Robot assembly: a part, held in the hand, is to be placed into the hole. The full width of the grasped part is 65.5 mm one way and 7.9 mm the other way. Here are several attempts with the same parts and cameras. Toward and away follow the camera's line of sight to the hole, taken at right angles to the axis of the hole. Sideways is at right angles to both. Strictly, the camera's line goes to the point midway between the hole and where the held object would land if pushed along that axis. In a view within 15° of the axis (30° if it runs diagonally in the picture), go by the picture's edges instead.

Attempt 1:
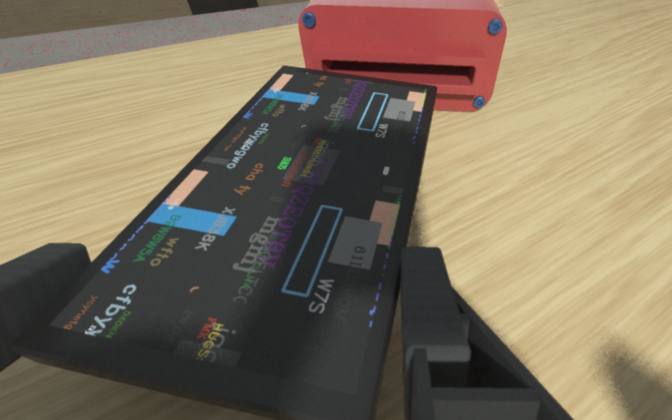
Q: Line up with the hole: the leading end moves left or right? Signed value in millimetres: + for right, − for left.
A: +14.5

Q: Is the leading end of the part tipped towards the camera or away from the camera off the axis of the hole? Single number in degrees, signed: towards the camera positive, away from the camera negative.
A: +2.4

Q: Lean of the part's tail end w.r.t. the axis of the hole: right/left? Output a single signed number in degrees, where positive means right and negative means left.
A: -5.1

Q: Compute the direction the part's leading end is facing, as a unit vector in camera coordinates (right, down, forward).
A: [0.18, -0.71, 0.68]

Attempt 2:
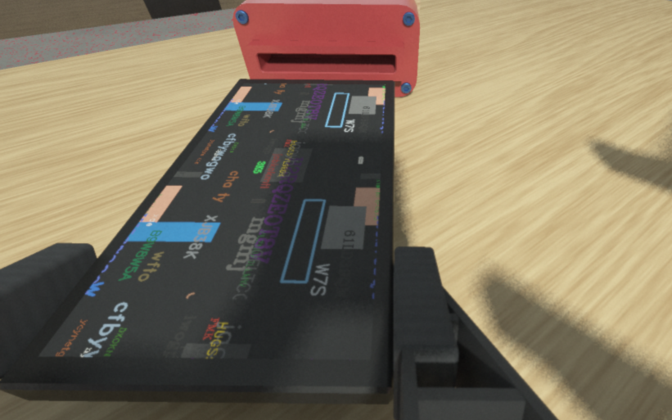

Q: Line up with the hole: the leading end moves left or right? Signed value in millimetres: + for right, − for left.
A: 0.0

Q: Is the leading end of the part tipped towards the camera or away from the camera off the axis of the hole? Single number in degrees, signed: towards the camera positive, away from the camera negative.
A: 0.0

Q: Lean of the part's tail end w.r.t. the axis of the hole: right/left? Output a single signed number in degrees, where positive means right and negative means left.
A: 0.0

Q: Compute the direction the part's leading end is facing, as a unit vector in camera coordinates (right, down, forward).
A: [0.01, -0.70, 0.71]

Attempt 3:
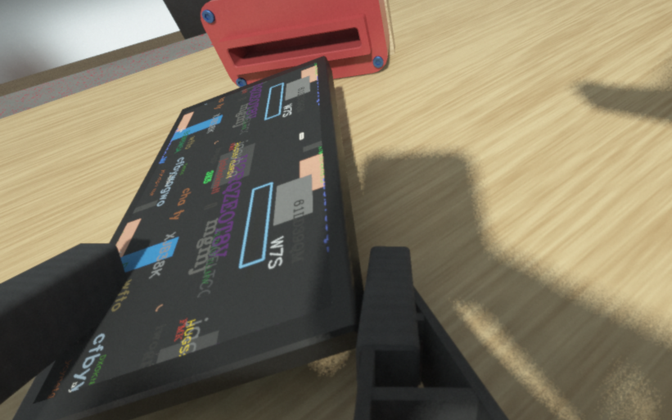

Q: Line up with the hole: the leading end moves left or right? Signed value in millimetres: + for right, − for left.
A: +7.8

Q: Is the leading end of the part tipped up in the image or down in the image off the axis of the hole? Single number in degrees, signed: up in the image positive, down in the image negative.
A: +0.1

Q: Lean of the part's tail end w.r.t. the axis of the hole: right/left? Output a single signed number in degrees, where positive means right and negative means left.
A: +13.0

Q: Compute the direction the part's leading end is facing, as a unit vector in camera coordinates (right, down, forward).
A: [-0.19, -0.68, 0.70]

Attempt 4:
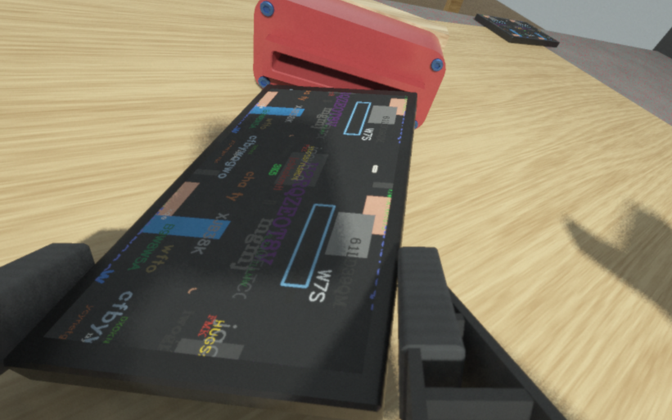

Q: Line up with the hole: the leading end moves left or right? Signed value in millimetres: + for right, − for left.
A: 0.0

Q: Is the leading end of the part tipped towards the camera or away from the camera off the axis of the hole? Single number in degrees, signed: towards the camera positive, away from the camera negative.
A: -0.3

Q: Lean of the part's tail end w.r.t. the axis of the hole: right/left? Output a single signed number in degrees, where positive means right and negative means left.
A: -6.0

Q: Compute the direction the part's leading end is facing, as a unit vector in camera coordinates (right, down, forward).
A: [0.10, -0.67, 0.74]

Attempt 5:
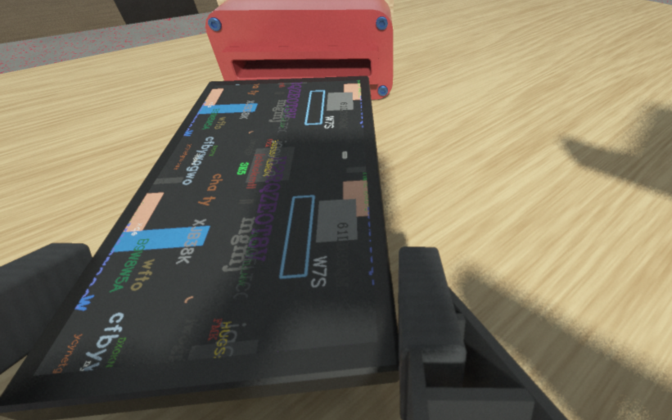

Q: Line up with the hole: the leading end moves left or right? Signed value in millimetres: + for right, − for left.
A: +1.7

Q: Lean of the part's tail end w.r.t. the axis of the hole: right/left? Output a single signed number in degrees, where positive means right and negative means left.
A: +2.9

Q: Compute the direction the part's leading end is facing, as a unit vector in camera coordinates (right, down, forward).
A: [-0.10, -0.70, 0.70]

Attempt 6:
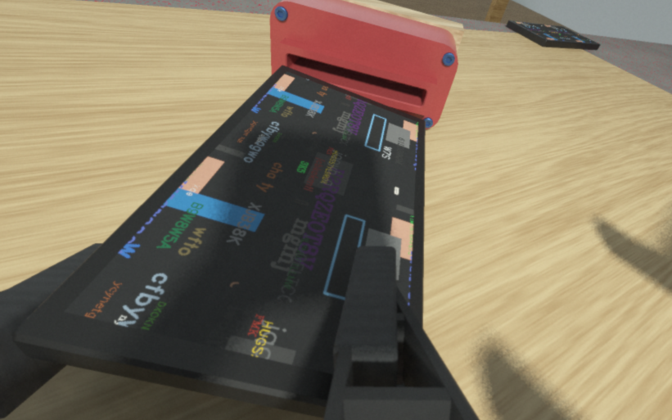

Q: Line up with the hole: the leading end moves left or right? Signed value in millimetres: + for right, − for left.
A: -2.6

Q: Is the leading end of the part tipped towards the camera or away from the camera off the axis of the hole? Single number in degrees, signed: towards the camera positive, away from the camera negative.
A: -1.2

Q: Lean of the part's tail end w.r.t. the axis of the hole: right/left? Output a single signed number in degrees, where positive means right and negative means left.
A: +0.5

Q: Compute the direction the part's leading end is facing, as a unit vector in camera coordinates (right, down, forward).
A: [0.08, -0.65, 0.75]
